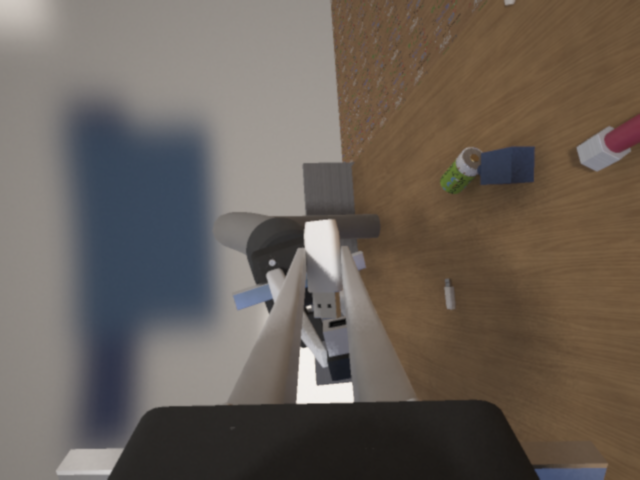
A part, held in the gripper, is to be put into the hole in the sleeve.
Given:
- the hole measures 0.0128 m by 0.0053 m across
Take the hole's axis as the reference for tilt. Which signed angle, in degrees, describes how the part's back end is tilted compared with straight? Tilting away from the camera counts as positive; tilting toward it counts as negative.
+15°
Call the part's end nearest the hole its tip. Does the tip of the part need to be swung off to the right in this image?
Yes.
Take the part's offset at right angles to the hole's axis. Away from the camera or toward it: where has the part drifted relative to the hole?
Toward it
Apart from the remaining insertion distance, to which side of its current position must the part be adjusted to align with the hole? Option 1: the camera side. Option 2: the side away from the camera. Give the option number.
2
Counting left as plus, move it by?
-6.5 mm
